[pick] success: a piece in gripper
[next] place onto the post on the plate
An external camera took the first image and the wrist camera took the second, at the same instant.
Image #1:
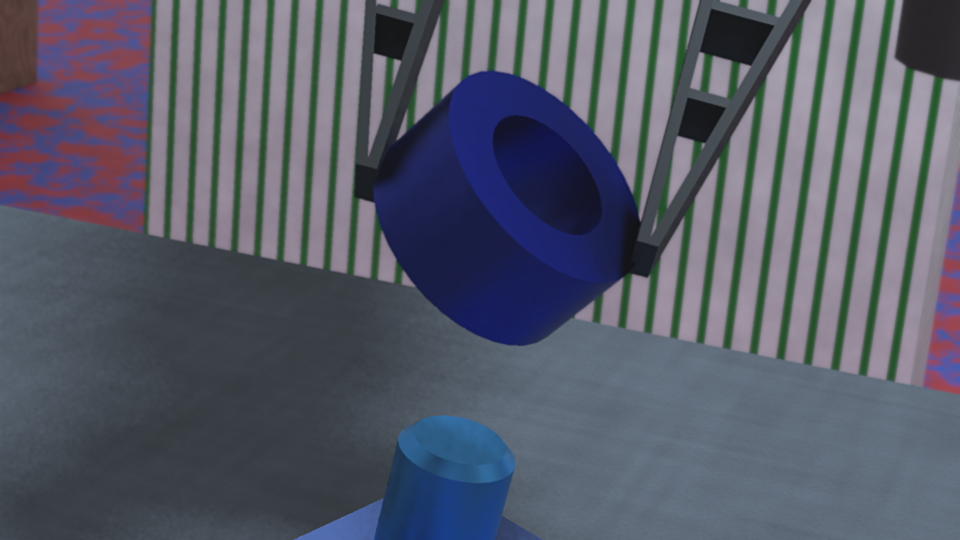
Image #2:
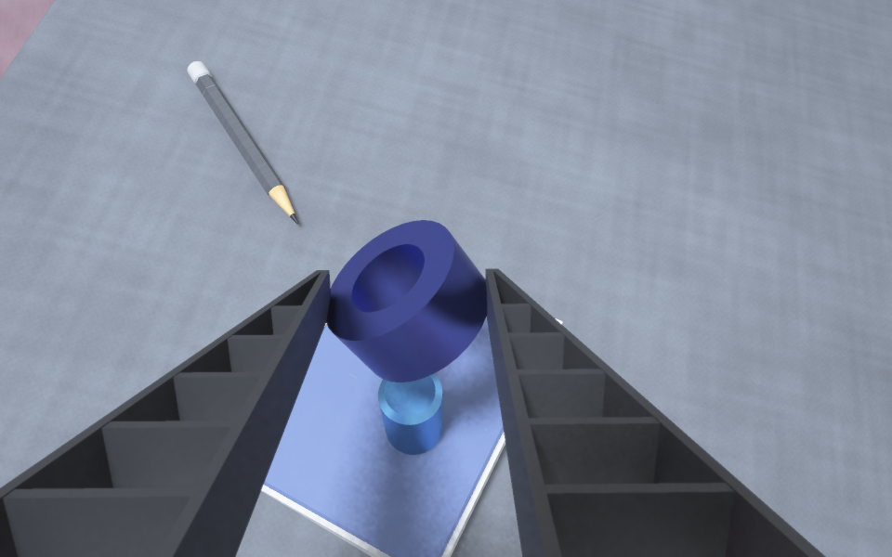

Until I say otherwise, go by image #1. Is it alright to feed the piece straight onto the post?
No. Swing the piece's rear end 29 degrees left and 17 degrees away from the camera, pivoting on its leading end. Shift the piece 6 mm right and 4 mm away from the camera. Then guide it straight on.
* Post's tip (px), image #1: [459, 439]
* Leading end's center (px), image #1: [470, 240]
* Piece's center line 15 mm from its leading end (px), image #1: [536, 184]
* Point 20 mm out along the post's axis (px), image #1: [488, 327]
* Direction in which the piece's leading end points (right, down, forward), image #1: [-0.63, 0.53, 0.56]
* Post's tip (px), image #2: [409, 391]
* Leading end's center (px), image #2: [426, 321]
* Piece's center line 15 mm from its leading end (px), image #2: [393, 284]
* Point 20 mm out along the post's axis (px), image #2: [406, 362]
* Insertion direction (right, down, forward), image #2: [0.00, 0.52, 0.85]
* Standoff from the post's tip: 35 mm
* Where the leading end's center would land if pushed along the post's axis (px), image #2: [429, 376]
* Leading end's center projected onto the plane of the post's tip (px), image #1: [420, 443]
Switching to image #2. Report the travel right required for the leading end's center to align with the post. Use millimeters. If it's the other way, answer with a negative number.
-6
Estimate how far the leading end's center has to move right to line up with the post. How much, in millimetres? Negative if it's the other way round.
-6
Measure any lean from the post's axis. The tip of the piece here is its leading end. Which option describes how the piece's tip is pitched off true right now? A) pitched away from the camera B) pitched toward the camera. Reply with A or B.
B
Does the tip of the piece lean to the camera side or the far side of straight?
It leans to the camera side, by 18°.
